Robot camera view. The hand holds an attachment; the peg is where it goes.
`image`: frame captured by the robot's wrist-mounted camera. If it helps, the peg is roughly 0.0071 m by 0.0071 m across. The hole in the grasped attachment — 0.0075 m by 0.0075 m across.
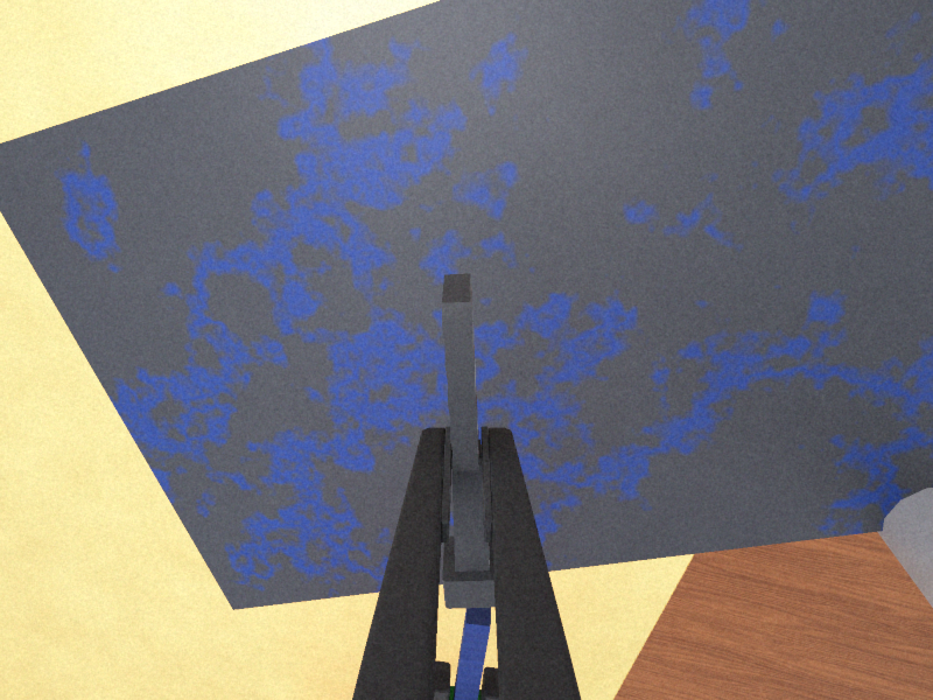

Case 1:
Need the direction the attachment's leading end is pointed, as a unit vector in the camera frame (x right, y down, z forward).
[0.05, 0.87, 0.49]

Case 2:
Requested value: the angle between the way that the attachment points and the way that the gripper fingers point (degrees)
89 degrees

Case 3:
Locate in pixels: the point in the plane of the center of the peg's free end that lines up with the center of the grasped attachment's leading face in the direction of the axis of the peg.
(469, 612)

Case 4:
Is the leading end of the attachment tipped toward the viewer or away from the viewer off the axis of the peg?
Away

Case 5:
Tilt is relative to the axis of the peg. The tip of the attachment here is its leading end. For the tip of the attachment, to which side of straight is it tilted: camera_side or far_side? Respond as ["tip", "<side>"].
["tip", "far_side"]

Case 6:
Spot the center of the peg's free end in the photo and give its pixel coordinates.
(478, 614)

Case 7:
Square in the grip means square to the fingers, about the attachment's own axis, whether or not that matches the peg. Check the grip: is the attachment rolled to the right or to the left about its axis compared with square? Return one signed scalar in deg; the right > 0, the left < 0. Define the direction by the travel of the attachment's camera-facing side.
0

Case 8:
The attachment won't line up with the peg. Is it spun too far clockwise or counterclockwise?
It's spun 3° too far counterclockwise.

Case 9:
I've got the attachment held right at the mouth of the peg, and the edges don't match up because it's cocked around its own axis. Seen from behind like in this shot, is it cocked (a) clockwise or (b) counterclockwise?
b

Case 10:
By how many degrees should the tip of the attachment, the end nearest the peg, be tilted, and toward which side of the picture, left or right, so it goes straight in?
8° to the left

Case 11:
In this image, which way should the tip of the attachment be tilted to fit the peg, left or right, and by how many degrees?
Left, 8 degrees

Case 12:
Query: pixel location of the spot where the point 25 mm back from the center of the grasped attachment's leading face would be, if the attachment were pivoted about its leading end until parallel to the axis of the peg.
(484, 515)

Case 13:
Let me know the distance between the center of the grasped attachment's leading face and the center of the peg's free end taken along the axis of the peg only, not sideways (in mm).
11.3 mm

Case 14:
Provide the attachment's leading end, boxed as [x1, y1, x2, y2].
[444, 561, 503, 609]

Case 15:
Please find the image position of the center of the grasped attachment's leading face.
(473, 584)

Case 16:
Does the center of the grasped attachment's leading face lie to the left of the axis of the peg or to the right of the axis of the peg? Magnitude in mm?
Left, 2.6 mm

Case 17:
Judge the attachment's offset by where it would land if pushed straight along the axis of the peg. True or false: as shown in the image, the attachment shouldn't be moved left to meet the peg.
True

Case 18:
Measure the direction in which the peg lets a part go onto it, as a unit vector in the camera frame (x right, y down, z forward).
[-0.11, 0.89, 0.45]

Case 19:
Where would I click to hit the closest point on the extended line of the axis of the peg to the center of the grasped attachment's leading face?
(483, 586)

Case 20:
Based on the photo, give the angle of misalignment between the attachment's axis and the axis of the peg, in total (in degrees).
9 degrees
